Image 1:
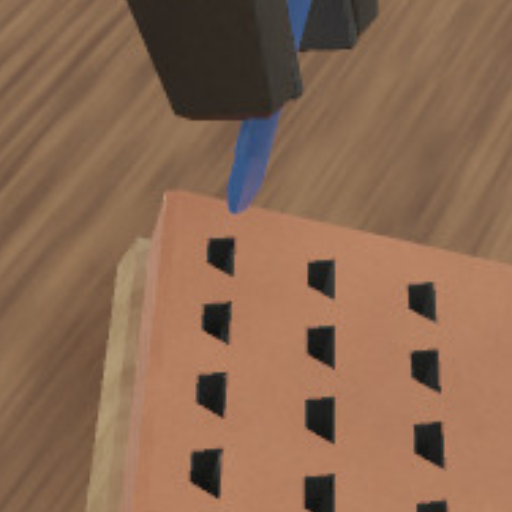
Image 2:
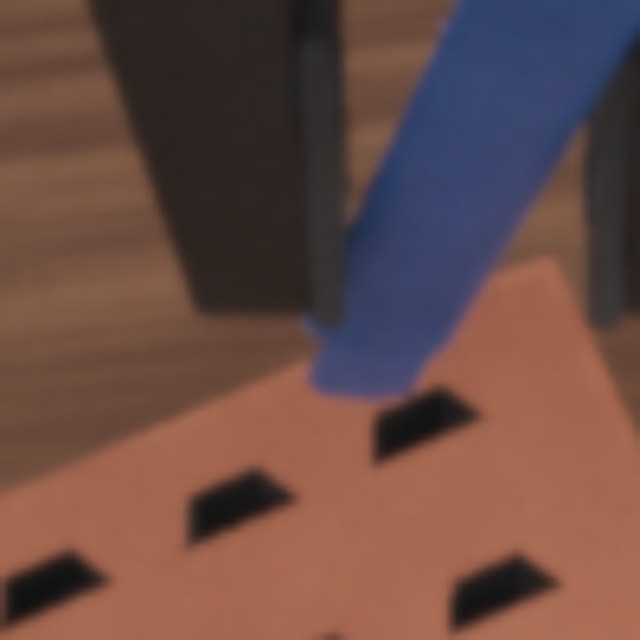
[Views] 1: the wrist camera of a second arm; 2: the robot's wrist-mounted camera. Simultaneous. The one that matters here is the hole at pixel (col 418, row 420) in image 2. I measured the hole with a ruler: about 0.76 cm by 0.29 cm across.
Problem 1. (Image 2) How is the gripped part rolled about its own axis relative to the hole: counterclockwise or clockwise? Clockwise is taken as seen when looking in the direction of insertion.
clockwise
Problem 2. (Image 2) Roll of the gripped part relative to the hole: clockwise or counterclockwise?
clockwise
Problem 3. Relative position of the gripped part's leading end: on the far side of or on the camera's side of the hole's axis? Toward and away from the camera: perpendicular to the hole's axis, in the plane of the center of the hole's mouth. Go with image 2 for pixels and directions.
camera's side
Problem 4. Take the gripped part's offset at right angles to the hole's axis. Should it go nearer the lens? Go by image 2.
No
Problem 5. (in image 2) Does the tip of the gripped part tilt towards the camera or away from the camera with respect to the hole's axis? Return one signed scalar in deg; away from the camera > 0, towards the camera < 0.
-6.6
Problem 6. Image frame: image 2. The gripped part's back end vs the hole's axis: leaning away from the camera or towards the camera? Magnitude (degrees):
away, 6.6°
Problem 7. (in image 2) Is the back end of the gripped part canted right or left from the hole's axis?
right
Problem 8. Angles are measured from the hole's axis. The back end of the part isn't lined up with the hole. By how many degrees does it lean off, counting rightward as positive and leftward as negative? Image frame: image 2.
+18.1°
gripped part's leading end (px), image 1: [236, 211]
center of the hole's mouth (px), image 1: [221, 253]
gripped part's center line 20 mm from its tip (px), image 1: [282, 38]
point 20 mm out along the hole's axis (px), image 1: [266, 111]
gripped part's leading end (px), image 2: [346, 390]
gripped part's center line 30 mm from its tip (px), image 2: [504, 96]
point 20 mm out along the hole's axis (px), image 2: [411, 294]
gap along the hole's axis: 9 mm
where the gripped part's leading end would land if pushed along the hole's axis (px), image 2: [353, 442]
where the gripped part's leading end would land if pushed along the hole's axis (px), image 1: [215, 274]
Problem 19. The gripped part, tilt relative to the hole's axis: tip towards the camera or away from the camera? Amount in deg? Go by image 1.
towards, 19.1°
